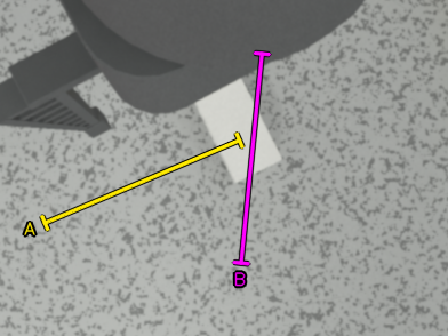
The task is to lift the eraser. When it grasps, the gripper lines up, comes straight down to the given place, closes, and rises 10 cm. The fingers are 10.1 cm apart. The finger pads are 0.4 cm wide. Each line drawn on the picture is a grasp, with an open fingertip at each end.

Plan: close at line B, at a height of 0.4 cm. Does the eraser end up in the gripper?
No.
